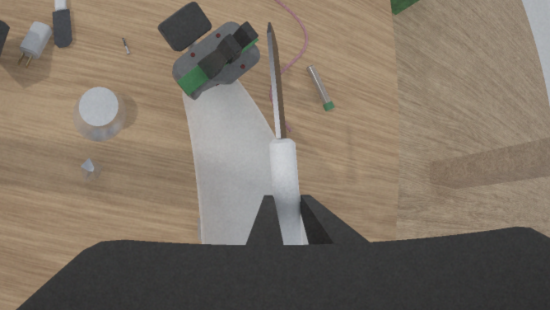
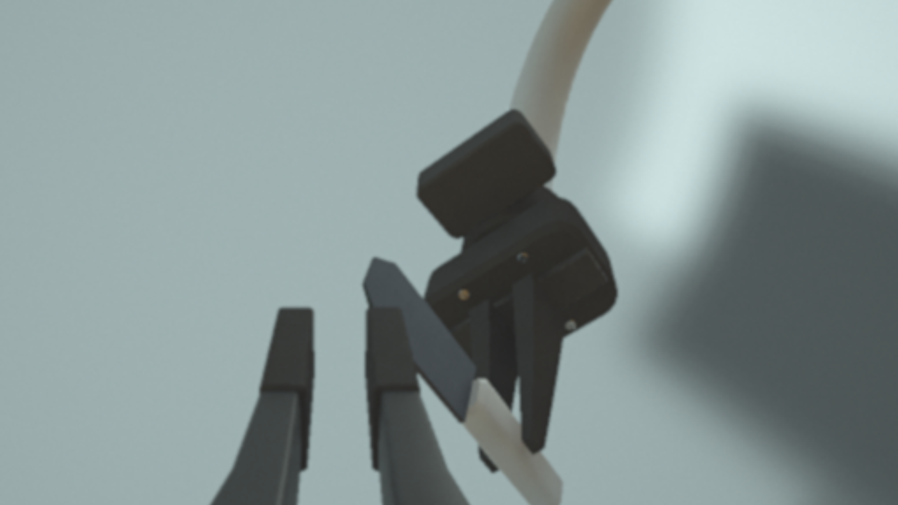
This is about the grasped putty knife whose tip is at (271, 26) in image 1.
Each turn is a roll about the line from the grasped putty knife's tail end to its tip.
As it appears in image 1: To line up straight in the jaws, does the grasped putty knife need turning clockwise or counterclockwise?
Clockwise
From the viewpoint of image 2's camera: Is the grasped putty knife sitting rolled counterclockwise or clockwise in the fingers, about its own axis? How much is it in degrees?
Clockwise, 10 degrees
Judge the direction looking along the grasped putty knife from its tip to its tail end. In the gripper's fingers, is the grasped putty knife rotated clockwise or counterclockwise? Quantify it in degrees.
Clockwise, 10 degrees
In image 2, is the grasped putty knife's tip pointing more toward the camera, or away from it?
Toward
